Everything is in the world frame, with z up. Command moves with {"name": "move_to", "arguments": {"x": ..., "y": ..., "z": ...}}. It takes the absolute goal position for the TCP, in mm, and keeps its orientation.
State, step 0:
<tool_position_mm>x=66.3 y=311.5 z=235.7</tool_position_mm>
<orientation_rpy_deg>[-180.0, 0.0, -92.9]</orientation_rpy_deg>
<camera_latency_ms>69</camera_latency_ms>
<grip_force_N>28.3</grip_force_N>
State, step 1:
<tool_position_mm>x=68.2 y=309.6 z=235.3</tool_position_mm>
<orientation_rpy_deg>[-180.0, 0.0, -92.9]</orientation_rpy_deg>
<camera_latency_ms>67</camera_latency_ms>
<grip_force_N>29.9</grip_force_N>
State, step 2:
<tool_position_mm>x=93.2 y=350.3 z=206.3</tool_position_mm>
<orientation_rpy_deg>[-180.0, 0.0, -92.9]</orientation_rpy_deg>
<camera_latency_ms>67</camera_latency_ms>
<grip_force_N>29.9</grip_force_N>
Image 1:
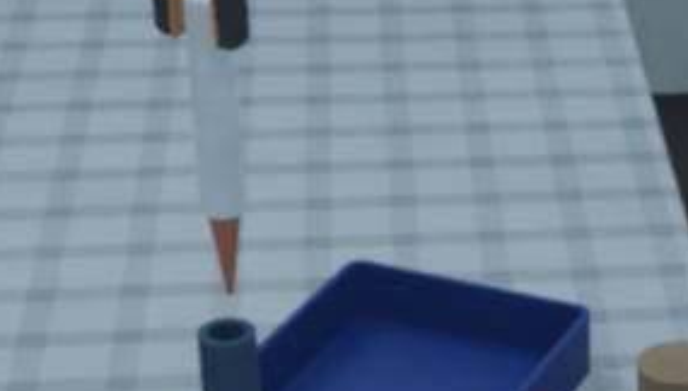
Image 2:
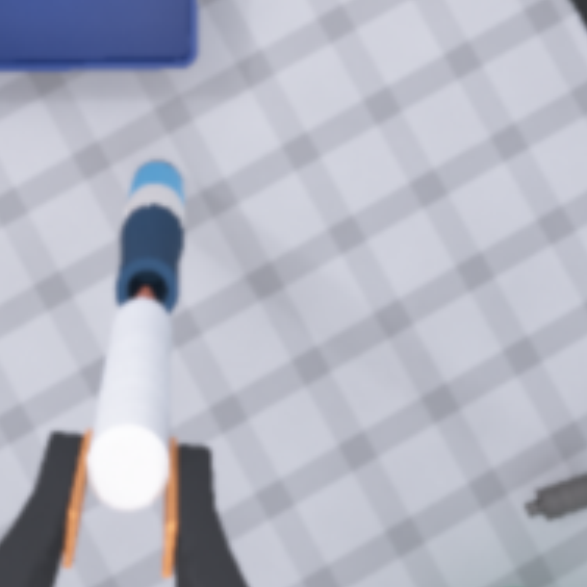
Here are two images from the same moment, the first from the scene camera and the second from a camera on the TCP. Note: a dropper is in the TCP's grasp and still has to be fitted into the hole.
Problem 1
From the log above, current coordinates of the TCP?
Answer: x=93.2 y=350.3 z=206.3
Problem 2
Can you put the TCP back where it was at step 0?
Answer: {"name": "move_to", "arguments": {"x": 66.3, "y": 311.5, "z": 235.7}}
